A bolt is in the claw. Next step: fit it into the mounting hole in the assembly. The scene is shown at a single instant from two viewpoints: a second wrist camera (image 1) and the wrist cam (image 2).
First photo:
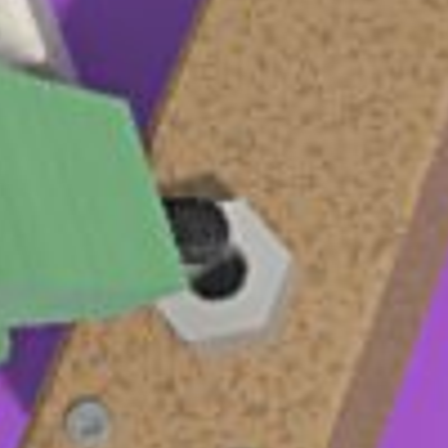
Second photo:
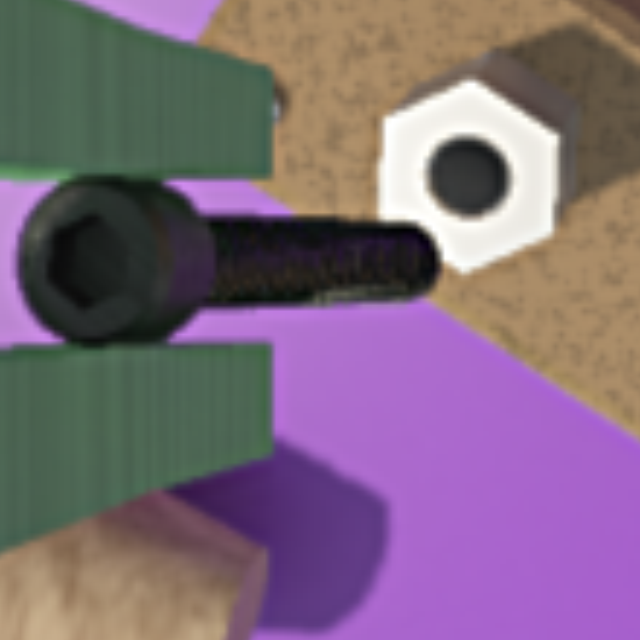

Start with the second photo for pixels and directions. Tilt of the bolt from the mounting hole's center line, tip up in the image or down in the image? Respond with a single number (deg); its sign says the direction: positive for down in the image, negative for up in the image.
18.1
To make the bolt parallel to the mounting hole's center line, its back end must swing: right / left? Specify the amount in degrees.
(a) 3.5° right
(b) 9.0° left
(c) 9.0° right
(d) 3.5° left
c
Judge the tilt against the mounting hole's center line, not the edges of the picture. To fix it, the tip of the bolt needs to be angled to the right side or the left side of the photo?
It needs to be angled to the left side.
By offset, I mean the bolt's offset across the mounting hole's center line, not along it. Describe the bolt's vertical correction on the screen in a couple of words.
Move it up
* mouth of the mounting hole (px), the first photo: [214, 269]
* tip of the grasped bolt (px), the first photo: [201, 231]
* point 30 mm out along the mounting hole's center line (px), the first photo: [161, 168]
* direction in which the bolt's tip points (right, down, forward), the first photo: [0.22, 0.03, 0.97]
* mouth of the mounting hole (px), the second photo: [468, 177]
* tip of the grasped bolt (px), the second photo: [405, 261]
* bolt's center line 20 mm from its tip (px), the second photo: [255, 261]
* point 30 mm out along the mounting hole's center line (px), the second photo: [353, 341]
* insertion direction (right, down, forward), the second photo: [0.07, -0.29, 0.96]
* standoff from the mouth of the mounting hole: 14.9 mm
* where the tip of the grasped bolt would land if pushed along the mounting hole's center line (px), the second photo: [457, 187]
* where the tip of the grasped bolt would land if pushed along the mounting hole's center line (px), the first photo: [224, 275]
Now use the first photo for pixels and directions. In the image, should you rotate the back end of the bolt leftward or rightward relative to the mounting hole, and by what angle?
Rightward, 14.9°
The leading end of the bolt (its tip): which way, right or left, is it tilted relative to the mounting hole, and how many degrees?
Right, 14.9°
